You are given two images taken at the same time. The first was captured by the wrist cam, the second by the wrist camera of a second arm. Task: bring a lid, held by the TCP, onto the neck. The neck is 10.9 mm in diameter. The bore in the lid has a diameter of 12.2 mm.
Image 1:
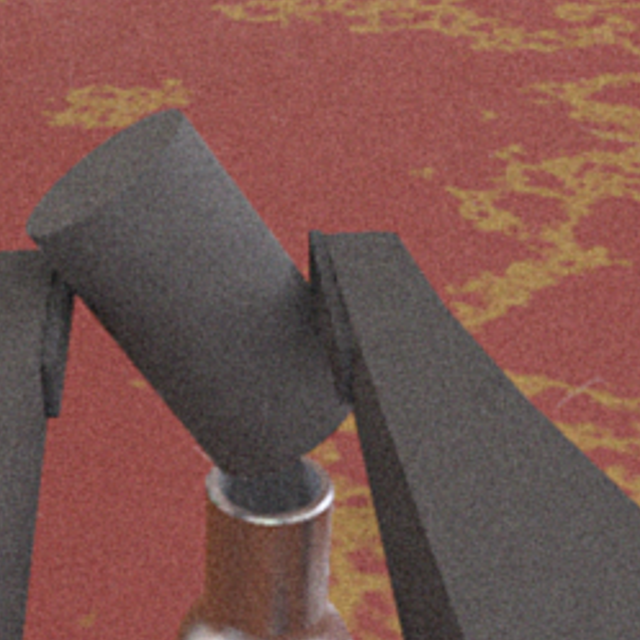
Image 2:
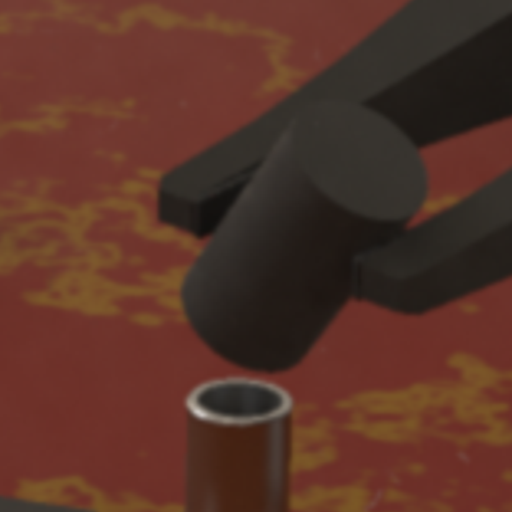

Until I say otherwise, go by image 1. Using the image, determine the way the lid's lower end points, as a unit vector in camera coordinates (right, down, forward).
[0.59, 0.74, 0.31]
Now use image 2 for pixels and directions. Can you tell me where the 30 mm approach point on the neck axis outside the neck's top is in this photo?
(246, 122)
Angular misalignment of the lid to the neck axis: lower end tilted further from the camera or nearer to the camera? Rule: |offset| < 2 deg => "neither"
further
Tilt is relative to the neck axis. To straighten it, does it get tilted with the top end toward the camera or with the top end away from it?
Top away
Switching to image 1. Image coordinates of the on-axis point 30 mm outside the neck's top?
(281, 155)
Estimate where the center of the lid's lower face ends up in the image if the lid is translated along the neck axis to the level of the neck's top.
(287, 497)
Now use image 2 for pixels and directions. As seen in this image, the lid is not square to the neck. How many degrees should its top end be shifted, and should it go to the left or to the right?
25 degrees, to the left
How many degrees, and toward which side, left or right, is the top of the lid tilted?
25 degrees, right
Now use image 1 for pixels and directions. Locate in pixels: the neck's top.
(269, 482)
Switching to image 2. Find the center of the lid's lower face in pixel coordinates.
(245, 315)
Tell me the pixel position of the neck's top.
(240, 400)
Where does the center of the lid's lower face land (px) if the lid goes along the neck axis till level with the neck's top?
(243, 389)
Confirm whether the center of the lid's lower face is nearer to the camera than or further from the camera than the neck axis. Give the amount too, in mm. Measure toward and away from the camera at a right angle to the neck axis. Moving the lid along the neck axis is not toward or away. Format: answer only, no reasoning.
2.5 mm further
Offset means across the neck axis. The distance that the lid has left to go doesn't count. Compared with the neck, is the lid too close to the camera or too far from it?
Too far
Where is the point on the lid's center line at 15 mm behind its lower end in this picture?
(311, 226)
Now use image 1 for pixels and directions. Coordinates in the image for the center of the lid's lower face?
(291, 413)
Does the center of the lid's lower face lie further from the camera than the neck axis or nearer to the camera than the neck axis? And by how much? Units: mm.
2.0 mm nearer
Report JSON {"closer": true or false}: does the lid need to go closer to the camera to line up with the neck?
{"closer": false}
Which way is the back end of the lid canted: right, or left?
It's canted left.
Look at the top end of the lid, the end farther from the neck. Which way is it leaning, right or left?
Left
